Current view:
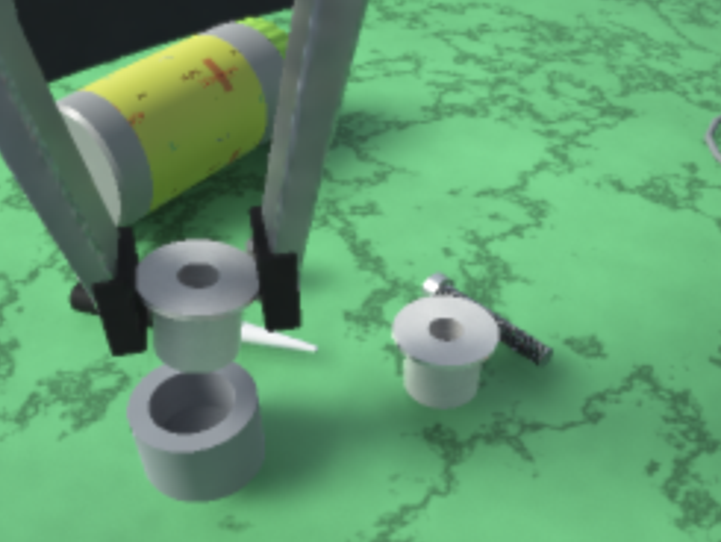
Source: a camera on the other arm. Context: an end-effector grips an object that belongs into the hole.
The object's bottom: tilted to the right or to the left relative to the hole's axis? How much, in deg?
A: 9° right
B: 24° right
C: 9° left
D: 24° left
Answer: C
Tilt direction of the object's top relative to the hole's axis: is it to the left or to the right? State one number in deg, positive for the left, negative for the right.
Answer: -9
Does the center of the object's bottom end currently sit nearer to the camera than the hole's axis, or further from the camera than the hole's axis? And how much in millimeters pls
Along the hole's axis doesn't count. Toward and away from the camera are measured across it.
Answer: further, 4.7 mm
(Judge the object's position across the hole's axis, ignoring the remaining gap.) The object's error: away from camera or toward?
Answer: Away from the camera.
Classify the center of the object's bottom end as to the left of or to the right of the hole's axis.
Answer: right
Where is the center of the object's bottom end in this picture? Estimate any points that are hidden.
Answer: [197, 343]
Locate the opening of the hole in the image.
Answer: [191, 400]
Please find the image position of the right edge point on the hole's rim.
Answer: [234, 390]
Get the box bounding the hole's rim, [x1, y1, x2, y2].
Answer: [148, 369, 235, 434]
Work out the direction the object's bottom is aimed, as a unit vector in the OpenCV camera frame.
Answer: [-0.16, 0.66, 0.73]
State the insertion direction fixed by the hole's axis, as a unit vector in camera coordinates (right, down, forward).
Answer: [0.00, 0.65, 0.76]
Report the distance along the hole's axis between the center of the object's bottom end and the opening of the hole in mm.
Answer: 17.2 mm
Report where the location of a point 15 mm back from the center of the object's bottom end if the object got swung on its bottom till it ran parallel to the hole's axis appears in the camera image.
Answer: [188, 301]
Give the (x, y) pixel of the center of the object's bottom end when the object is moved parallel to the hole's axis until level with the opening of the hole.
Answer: [206, 386]
